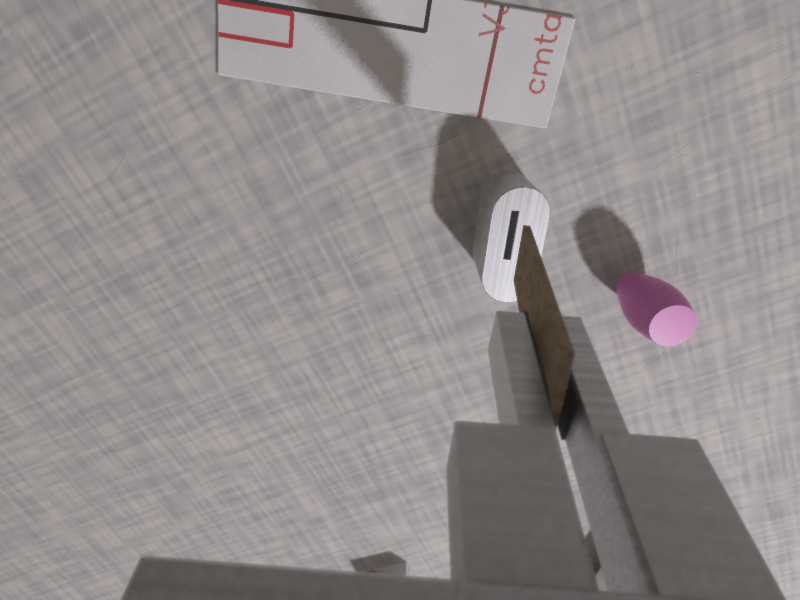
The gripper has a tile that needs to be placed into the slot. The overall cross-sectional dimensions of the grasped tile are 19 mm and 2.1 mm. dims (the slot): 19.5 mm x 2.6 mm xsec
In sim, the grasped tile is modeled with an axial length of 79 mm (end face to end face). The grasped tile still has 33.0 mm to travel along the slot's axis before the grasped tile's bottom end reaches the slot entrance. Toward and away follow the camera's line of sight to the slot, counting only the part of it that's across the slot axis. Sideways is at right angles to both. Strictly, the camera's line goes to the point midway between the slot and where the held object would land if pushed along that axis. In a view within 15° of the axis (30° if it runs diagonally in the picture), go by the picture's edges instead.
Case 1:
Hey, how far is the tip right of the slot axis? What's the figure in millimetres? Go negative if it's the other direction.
0
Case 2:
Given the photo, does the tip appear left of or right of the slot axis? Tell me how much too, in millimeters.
0 mm
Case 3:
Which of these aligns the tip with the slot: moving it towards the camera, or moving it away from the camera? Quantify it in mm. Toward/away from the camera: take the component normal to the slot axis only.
Away, 5 mm
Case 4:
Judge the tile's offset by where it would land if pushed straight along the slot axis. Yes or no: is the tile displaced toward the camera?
Yes
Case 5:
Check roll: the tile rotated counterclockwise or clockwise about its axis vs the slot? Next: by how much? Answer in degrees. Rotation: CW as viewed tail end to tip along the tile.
0°
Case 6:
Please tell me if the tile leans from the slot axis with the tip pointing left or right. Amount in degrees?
Right, 6°
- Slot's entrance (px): (511, 235)
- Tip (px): (521, 253)
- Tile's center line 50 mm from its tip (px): (539, 324)
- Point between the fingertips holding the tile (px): (531, 331)
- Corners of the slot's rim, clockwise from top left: (511, 210), (518, 211), (510, 259), (503, 258)
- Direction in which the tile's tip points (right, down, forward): [0.15, -0.41, 0.90]
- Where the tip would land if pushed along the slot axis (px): (504, 225)
